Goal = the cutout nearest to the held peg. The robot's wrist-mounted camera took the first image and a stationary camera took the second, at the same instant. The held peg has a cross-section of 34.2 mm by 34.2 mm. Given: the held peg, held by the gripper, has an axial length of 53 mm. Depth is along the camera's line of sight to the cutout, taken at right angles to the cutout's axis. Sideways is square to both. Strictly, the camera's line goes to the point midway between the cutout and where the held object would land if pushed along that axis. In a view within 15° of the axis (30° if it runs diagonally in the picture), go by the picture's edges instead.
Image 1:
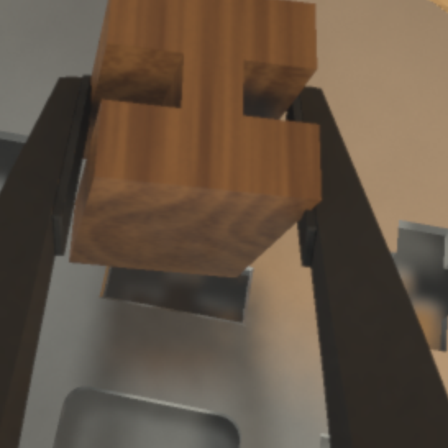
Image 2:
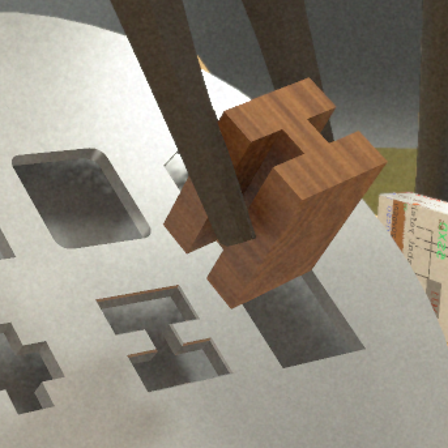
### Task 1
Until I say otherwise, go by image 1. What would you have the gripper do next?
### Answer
Swing the held peg's tail end 10.0° left, pivoting on its tip. Twist it 8.0° clockwise, as seen from its tail end. Move the held peg 6.2 mm right and 1.8 mm farther from the camera. Then slide it straight in.
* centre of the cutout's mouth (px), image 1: (185, 240)
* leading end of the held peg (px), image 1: (158, 189)
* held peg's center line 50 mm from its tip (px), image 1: (208, 92)
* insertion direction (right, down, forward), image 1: [0.00, 0.47, 0.88]
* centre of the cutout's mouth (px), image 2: (164, 336)
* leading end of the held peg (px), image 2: (237, 247)
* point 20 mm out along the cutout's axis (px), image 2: (193, 300)
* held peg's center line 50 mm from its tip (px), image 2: (300, 144)
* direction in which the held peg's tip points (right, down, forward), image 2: [-0.22, 0.63, 0.74]
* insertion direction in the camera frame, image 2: [-0.37, 0.66, 0.66]
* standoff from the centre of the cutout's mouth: 42.7 mm
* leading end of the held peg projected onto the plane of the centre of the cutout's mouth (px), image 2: (173, 326)
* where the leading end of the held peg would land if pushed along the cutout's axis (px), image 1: (160, 247)
